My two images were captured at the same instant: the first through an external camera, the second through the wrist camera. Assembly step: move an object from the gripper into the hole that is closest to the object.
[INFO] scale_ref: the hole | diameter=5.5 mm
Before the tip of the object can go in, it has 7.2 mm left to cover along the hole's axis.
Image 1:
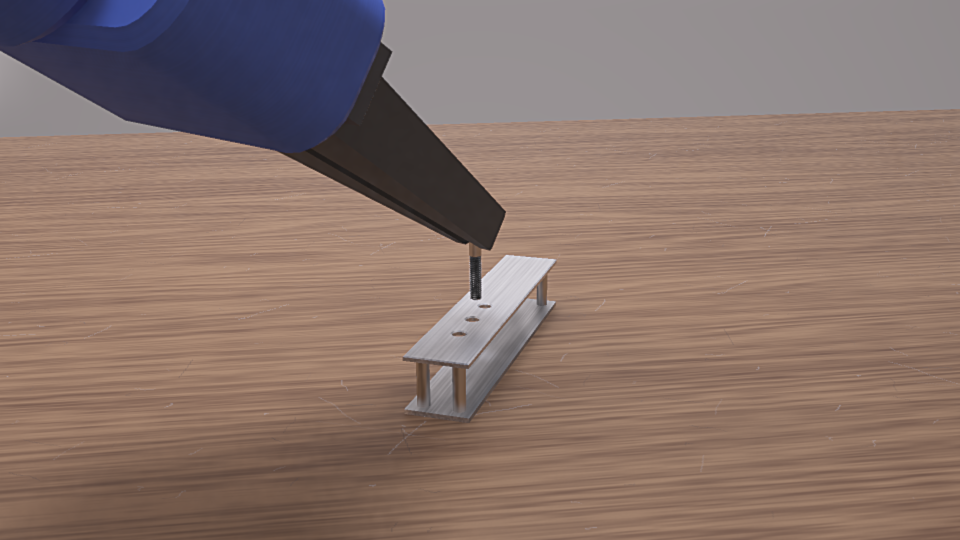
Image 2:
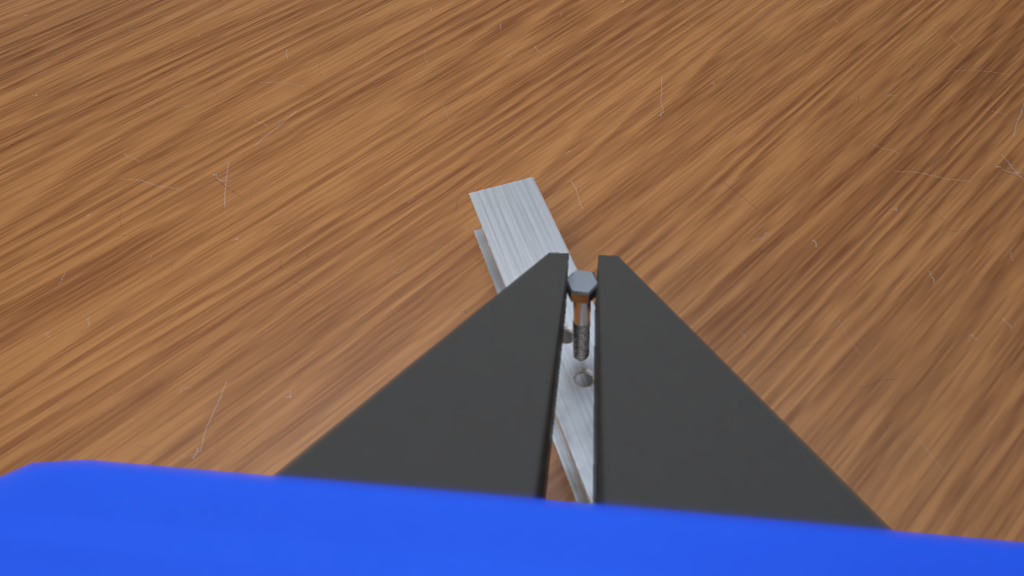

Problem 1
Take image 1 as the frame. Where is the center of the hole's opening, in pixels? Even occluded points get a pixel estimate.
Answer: [472, 319]
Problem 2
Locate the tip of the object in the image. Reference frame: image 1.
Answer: [475, 298]
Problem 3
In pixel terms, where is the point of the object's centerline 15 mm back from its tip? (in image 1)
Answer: [475, 262]
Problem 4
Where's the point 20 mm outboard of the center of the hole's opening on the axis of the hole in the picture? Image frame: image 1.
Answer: [472, 270]
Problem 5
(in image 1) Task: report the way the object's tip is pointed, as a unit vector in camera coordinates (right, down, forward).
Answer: [0.01, 0.96, 0.28]
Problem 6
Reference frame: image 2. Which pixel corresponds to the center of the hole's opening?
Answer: [584, 378]
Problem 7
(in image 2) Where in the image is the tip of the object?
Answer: [580, 354]
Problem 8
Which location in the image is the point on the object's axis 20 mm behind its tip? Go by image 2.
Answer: [581, 314]
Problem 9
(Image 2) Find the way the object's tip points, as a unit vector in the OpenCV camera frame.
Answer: [0.07, 0.62, 0.78]
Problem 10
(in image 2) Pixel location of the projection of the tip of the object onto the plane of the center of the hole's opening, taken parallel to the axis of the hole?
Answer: [580, 366]
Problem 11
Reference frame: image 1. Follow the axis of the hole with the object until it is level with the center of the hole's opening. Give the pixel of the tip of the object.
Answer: [476, 315]
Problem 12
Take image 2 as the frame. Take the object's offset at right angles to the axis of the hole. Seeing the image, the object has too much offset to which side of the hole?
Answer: The left
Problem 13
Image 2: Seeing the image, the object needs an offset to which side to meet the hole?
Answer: The right
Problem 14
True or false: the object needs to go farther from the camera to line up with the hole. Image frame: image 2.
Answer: False
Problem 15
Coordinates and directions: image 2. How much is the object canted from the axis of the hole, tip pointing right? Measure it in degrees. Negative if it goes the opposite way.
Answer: 1
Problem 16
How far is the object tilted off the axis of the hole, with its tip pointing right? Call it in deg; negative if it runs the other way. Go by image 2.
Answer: 1
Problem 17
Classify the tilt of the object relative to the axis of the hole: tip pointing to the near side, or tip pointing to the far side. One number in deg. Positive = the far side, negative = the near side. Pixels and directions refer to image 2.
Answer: -1
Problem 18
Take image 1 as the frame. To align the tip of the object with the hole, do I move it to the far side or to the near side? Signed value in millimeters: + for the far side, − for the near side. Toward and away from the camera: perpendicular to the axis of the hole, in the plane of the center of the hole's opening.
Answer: -4
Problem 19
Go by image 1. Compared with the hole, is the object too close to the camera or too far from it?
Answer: Too far
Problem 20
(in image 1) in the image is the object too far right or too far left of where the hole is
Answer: too far right
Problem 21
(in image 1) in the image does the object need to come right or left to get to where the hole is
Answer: left
